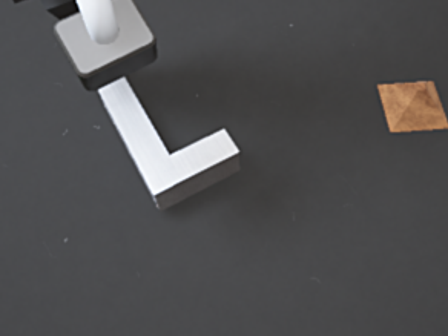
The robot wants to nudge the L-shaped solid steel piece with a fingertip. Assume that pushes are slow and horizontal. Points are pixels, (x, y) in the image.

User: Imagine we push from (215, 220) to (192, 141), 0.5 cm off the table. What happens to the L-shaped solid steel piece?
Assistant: It slides, and turns counterclockwise by about 20° (seen from above).
